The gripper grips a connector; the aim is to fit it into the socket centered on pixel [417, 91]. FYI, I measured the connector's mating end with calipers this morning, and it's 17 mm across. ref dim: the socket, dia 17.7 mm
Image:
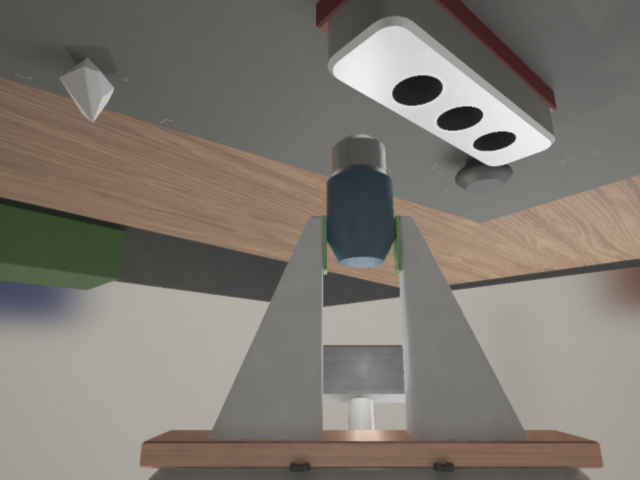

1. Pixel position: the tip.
(358, 143)

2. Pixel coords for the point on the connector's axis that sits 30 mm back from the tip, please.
(360, 232)

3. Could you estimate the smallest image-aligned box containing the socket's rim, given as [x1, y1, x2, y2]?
[391, 74, 443, 105]

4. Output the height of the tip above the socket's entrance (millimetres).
24 mm

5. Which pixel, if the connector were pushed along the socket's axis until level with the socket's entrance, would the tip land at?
(356, 79)

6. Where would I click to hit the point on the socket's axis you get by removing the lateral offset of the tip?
(421, 153)

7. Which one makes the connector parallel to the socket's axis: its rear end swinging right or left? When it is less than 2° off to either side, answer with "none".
none

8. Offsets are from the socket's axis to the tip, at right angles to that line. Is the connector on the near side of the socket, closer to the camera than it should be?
Yes

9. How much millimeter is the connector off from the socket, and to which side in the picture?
21 mm to the left

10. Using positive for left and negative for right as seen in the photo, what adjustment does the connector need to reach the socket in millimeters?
-21 mm
